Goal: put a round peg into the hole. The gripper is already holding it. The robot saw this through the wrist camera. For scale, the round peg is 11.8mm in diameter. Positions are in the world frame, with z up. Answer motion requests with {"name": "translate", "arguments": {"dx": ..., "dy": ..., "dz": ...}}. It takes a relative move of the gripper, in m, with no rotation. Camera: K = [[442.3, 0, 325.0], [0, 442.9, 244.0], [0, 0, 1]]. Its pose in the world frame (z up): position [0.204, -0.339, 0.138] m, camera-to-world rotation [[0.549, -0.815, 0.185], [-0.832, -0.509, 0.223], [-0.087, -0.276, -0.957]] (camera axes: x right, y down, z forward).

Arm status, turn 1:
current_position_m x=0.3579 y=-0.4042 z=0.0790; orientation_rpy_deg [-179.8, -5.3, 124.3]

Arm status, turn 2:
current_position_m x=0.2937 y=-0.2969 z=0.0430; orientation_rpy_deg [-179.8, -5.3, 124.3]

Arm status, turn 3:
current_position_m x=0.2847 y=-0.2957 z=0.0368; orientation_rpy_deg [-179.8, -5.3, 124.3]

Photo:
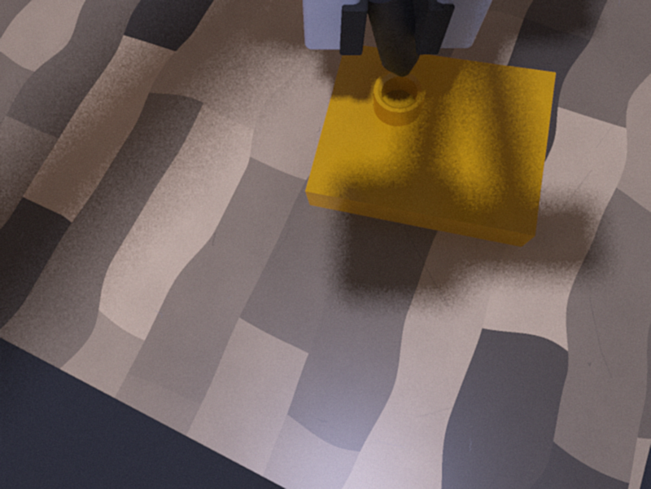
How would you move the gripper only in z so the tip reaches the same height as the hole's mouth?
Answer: {"name": "translate", "arguments": {"dx": 0.0000, "dy": 0.0000, "dz": -0.0140}}
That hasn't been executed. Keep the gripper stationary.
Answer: {"name": "translate", "arguments": {"dx": 0.0000, "dy": 0.0000, "dz": 0.0000}}
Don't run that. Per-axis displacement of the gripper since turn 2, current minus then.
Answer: x=-0.0090 y=0.0012 z=-0.0062
